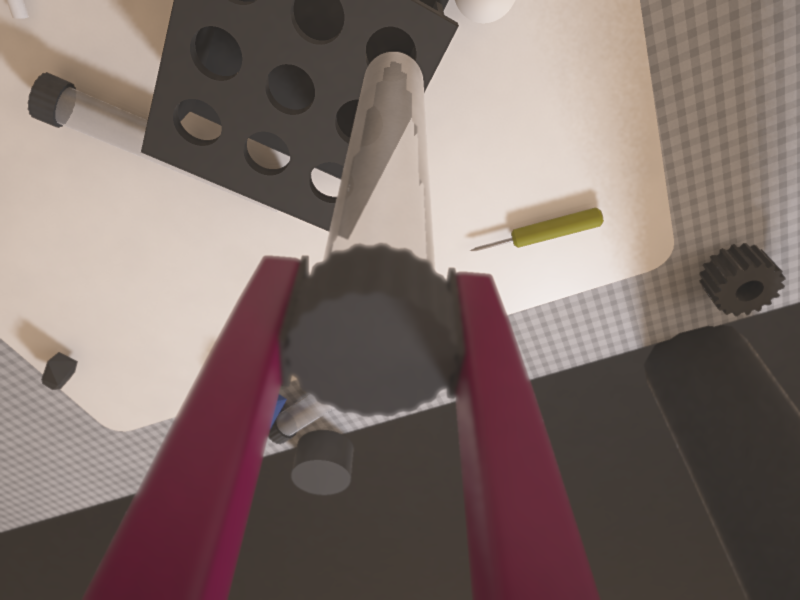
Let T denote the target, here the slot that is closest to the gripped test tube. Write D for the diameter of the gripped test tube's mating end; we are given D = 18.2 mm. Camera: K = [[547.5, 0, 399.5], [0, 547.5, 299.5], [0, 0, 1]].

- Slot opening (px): (390, 54)
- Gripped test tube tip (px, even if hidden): (393, 82)
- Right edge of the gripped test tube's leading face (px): (420, 82)
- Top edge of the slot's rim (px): (390, 26)
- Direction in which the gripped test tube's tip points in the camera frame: [0.01, -0.62, 0.79]
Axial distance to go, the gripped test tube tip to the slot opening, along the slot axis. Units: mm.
Unclear when looking along the axis: about 26 to 49 mm. A look from the side would help.
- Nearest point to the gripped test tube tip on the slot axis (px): (387, 89)
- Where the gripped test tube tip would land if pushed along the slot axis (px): (395, 48)
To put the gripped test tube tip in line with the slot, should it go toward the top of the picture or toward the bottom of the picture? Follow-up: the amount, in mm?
2 mm down
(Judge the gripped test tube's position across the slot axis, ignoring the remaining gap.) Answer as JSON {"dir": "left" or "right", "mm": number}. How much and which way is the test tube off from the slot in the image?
{"dir": "right", "mm": 2}
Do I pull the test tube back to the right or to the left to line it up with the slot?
left
